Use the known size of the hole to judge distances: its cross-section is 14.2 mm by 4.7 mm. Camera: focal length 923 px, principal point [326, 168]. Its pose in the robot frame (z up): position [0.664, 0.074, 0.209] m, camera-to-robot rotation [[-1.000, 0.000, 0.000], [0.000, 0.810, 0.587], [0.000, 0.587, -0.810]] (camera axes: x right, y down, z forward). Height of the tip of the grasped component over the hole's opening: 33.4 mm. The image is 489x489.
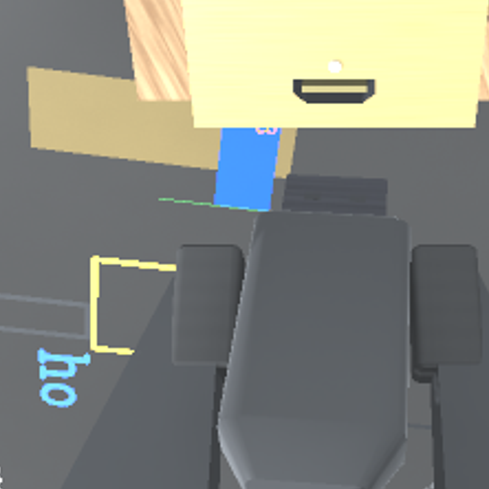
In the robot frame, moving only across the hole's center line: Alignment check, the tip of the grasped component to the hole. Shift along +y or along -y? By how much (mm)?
+y, 4.6 mm
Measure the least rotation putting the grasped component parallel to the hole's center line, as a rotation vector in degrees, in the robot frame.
[8, -4, 0]
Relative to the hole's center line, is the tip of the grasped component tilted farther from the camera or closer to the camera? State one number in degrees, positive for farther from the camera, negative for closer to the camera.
-8
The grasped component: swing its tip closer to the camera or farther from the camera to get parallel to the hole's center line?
farther
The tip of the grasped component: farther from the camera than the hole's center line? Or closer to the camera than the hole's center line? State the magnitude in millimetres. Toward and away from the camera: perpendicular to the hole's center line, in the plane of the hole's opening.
closer, 4.6 mm
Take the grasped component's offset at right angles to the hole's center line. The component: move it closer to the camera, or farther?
Farther
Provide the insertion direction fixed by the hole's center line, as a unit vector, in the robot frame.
[0.00, 0.00, -1.00]
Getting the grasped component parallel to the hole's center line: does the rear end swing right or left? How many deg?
right, 5 degrees
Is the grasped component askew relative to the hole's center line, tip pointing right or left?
right
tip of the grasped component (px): [337, 186]
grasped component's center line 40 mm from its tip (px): [311, 445]
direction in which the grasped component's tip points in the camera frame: [0.08, -0.69, 0.72]
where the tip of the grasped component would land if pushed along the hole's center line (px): [335, 68]
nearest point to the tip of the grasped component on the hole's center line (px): [336, 212]
